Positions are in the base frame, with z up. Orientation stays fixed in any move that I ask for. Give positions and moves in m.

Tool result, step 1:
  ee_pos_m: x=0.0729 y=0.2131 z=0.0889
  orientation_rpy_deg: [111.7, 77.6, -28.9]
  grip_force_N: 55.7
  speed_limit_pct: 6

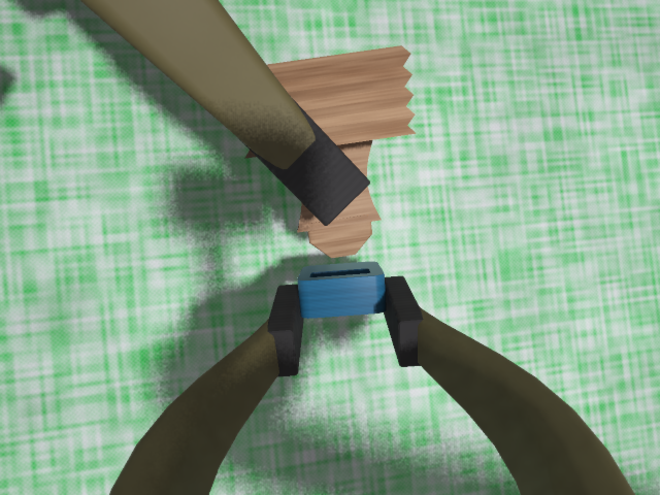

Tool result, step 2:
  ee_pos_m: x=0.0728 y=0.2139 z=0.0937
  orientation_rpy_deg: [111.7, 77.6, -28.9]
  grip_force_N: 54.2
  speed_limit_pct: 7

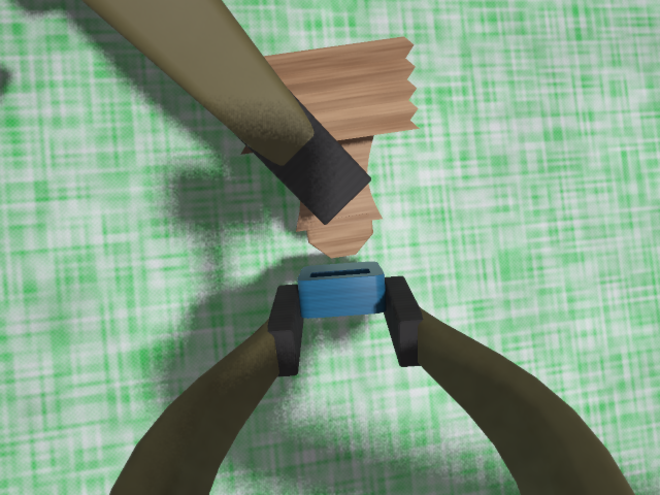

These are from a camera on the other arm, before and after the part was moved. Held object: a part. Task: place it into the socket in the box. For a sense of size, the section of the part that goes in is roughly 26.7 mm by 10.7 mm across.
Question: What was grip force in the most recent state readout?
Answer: 54.2 N
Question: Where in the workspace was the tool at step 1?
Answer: x=0.0729 y=0.2131 z=0.0889
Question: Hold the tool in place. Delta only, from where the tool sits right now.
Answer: x=0.0000 y=0.0000 z=0.0000
